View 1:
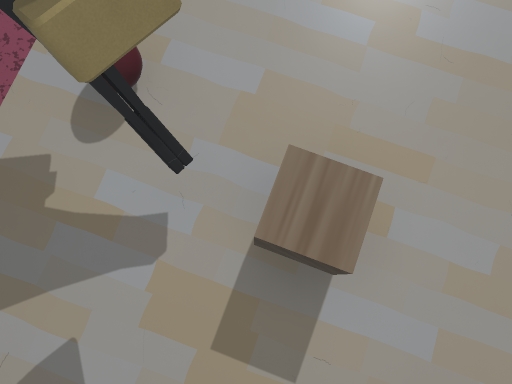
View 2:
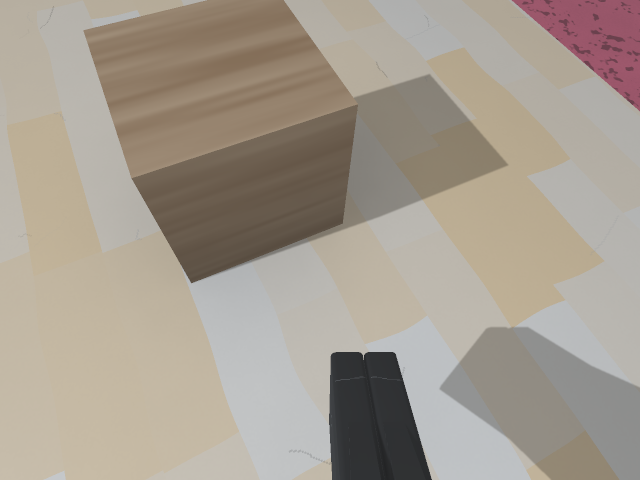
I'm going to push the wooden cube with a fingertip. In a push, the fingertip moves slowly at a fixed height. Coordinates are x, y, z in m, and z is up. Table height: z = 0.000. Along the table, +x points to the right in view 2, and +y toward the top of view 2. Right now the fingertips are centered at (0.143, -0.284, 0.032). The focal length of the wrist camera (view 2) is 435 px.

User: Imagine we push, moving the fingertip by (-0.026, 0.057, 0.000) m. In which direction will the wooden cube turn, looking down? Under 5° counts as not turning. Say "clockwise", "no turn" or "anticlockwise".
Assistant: no turn
